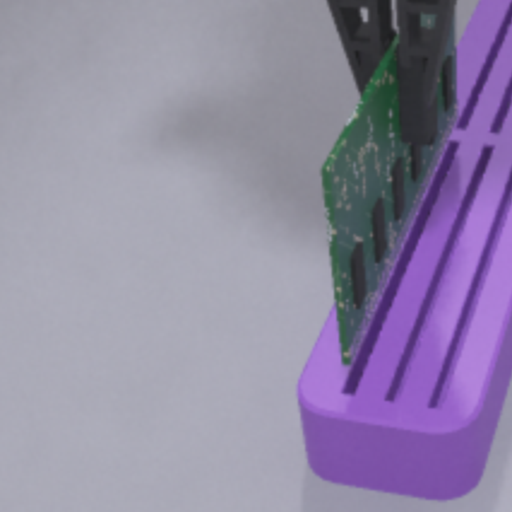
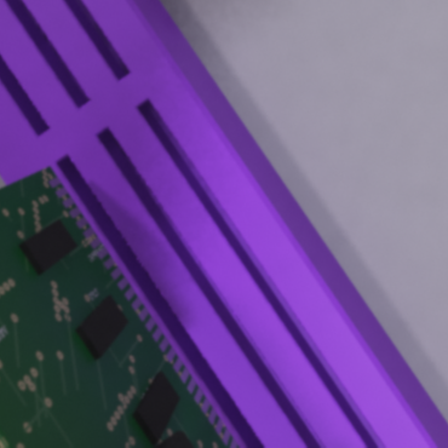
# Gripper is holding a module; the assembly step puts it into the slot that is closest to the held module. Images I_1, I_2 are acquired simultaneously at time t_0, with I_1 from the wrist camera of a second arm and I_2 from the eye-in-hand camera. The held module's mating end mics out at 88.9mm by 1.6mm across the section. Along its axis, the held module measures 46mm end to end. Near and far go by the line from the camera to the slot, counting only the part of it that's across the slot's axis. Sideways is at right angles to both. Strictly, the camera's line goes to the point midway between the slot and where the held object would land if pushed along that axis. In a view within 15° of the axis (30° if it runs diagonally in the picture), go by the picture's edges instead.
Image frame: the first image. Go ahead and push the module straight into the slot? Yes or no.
Yes. It's lined up and straight, so guide it straight in.
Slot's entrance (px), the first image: (407, 252)
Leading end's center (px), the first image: (406, 227)
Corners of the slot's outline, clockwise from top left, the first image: (448, 143), (458, 144), (355, 389), (343, 387)
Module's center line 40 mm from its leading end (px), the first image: (397, 66)
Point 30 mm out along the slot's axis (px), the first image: (400, 137)
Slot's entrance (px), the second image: (204, 371)
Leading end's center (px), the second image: (196, 390)
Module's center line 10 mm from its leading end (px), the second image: (181, 421)
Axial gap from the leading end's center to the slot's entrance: 6.9 mm
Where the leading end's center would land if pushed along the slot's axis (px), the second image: (204, 371)
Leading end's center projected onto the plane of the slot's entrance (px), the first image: (408, 252)
